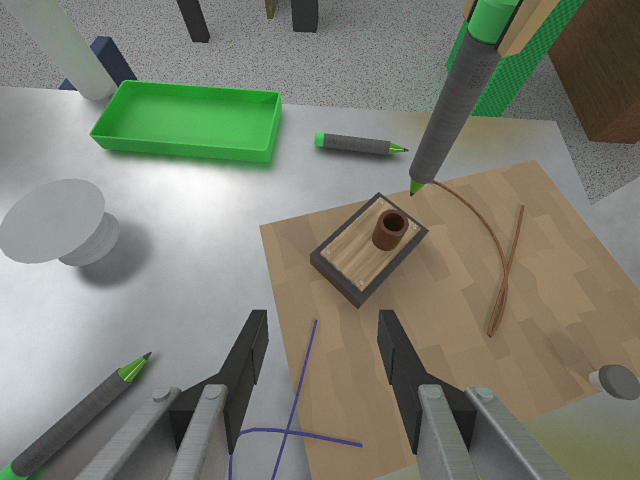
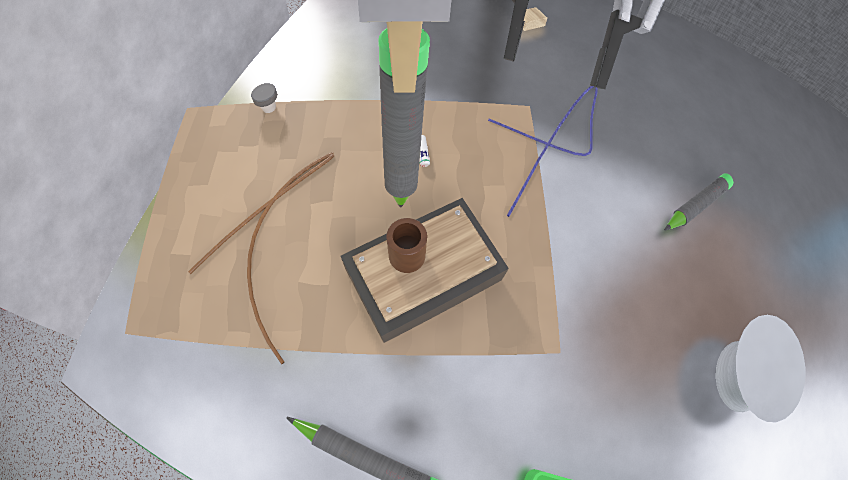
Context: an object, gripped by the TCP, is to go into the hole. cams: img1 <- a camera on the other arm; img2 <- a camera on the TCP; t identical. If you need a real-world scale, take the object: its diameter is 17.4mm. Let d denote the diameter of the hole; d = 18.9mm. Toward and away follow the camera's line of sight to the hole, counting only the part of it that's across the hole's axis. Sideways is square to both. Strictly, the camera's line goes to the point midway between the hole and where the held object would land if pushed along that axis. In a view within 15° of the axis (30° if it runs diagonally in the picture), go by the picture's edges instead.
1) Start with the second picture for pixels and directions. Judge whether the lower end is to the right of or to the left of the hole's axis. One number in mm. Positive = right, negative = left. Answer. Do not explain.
-3
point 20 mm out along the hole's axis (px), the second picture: x=406, y=222
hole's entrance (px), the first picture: x=393, y=222
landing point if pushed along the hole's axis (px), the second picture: x=401, y=235
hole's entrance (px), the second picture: x=406, y=235
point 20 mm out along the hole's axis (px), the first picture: x=399, y=210
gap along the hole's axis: 41 mm
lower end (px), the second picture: x=400, y=206
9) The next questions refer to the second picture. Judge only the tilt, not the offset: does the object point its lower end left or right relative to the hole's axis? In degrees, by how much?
left, 1°
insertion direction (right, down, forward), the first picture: [-0.01, 0.44, 0.90]
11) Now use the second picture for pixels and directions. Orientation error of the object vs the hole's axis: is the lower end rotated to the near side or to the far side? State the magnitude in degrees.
far side, 1°
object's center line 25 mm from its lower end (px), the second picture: x=401, y=184
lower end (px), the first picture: x=411, y=195
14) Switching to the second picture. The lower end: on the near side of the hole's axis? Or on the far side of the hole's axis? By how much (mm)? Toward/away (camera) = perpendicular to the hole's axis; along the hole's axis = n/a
0 mm
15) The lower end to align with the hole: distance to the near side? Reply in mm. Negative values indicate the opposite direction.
0
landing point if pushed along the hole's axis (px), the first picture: x=397, y=221
